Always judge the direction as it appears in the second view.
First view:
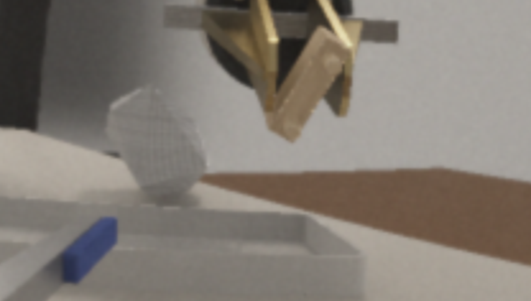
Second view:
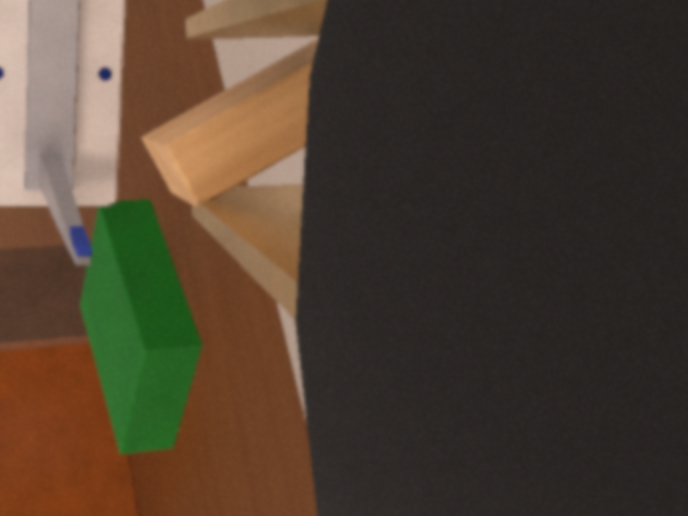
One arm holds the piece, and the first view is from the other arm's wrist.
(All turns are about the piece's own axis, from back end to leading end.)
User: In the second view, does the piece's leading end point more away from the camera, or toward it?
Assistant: away
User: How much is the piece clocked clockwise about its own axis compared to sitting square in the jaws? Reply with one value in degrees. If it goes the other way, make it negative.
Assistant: -27.2
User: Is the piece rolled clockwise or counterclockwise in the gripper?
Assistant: counterclockwise
